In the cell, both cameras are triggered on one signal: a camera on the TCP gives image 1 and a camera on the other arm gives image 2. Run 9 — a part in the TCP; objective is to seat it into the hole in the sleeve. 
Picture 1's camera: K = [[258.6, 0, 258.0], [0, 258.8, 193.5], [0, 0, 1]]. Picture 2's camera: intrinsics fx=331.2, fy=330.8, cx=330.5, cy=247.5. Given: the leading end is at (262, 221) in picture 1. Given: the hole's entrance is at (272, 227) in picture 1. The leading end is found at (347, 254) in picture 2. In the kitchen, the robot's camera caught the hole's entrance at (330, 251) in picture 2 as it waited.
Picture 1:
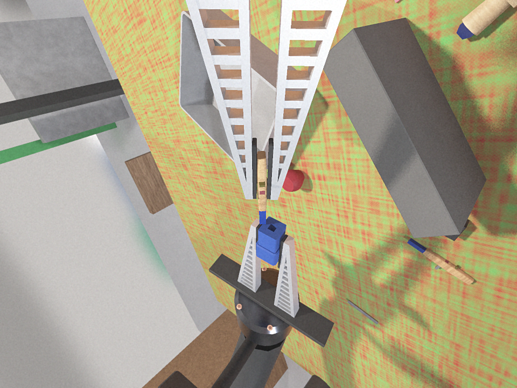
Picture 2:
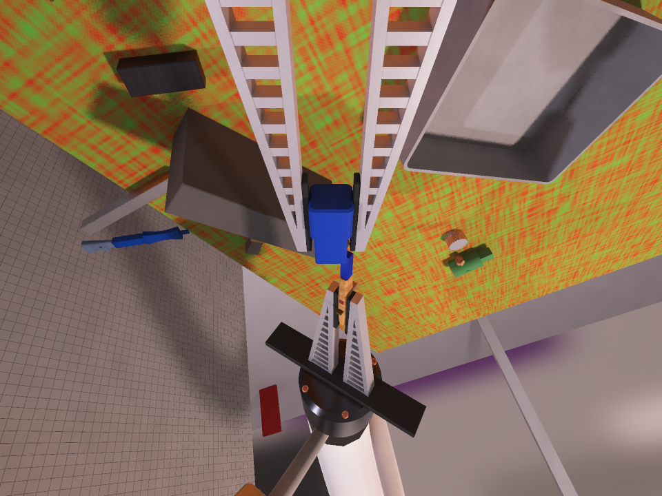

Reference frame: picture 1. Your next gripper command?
Roll the part 34° clockwise, as seen from its rear end. Move the part 6 mm to the right and 3 mm toward the viewer. Then push it straight in.
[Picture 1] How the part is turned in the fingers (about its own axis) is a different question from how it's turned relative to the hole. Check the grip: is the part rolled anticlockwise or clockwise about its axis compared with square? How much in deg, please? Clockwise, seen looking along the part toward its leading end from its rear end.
Can't tell exactly from this view: probably between 5° clockwise and 25° anticlockwise. A closer look or another angle would help.
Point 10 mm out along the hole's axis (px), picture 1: (273, 218)
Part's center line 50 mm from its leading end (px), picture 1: (261, 164)
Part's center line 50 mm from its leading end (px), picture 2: (344, 314)
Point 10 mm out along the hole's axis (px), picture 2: (330, 265)
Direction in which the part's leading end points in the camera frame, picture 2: [-0.01, -0.69, -0.72]
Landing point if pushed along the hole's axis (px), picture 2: (347, 252)
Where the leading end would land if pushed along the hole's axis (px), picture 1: (262, 222)
